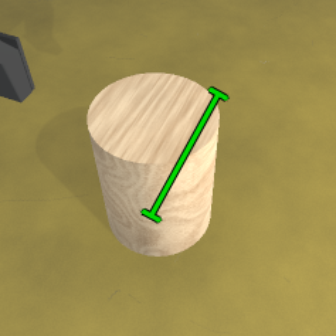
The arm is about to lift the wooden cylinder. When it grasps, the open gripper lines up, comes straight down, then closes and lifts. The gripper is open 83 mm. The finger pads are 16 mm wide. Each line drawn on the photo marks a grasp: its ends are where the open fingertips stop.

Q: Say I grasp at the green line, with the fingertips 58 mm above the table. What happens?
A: It's held firmly, and lifts cleanly.
